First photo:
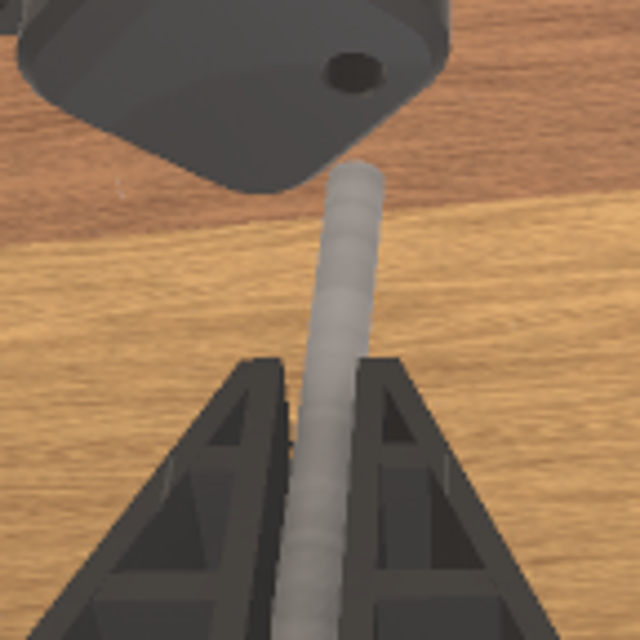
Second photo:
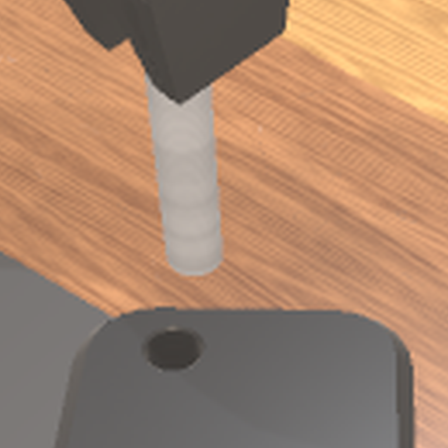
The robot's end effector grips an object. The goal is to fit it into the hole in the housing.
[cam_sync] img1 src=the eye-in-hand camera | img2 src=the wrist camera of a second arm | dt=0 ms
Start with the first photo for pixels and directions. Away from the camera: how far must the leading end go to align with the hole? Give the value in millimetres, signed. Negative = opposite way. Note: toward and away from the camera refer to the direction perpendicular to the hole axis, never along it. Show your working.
The first photo: leading end at (356, 179), hole at (353, 75)
The second photo: leading end at (194, 255), hole at (173, 348)
Let g be the gap along the axis, d the offset away from the first photo's camera, and s the offset to the right in the first photo
s ≈ 0.5 mm
In the first photo it looks 7.8 mm out along the axis: 0.74 g + 0.68 d = 7.8
In the second photo it looks 2.7 mm across the axis (right is positive): 0.91 d - 0.41 s = 2.7
Solving: g = 7.6 mm, d = 3.2 mm
Answer: -3.2
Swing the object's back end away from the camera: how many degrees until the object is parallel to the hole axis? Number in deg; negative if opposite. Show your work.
If it were straight, the object would be seen about 51° from end-on
It's seen about 51° from end-on
Its back end leans 51 - 51 = 0°
Answer: 0
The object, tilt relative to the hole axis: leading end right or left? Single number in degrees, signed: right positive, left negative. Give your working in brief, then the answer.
Leading end at (356, 179)
30 mm back along its center line: (316, 537)
If it were straight, that would be at (344, 541)
The difference has a component of 28.2 px left
At about 15.65 px/mm, that's 28.2 / 15.65 = 1.8 mm
Its back end leans asin(1.8 / 30) = 3° that way, so its leading end points right
Answer: 3
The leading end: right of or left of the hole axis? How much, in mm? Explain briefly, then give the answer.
Leading end at (356, 179), hole at (353, 75)
Gap along the axis ≈ 7.7 mm
Pushed straight in, it lands at (359, 103)
Its miss has a component of 6.7 px right
Scale that way ≈ 12.97 px/mm
Offset = 6.7 / 12.97 = 0.5 mm
Answer: 0.5 mm right
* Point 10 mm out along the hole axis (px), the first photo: (349, 176)
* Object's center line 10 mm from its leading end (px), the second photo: (184, 151)
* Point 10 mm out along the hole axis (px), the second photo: (158, 251)
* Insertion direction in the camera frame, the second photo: [-0.02, 0.62, 0.79]
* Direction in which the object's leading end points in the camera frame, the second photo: [-0.05, 0.57, 0.82]
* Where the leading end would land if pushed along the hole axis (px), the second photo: (203, 328)
